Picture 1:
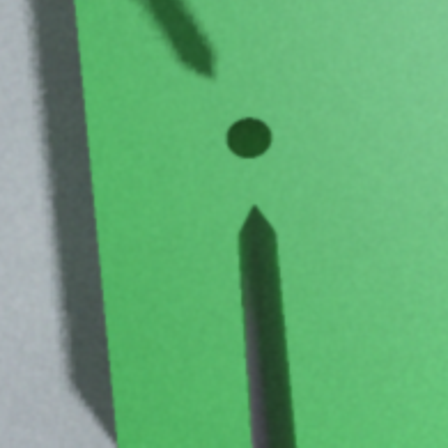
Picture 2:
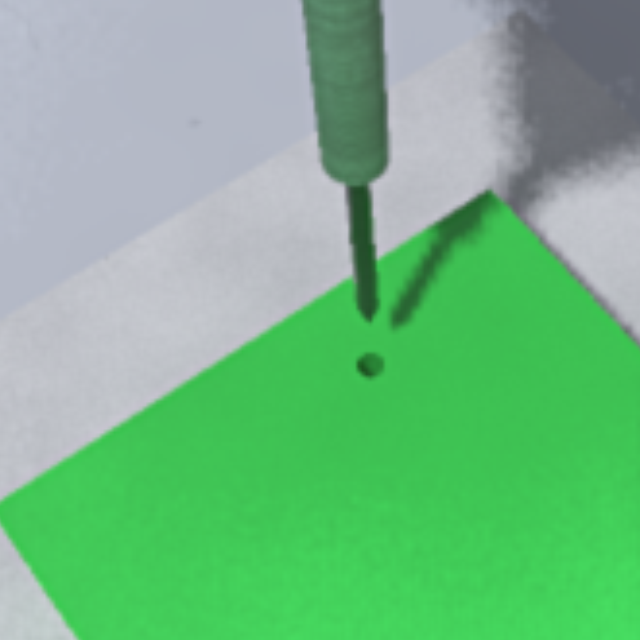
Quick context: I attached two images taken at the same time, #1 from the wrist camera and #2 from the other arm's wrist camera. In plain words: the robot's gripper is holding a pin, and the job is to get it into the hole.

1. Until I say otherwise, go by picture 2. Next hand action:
It's lined up and straight, so guide it straight in.
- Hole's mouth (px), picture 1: x=249, y=138
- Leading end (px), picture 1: x=254, y=207
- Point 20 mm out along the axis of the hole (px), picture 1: x=262, y=287
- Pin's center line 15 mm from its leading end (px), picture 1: x=264, y=330
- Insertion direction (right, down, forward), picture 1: [-0.03, -0.36, 0.93]
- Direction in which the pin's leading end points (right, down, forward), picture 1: [-0.02, -0.37, 0.93]
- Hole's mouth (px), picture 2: x=370, y=365
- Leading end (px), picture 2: x=369, y=322
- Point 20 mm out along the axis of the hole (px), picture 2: x=364, y=281
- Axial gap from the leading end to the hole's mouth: 10.4 mm
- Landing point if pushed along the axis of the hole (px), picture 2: x=372, y=363
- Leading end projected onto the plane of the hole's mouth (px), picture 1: x=248, y=134

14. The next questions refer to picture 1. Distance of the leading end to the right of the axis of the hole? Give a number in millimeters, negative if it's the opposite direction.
0.0
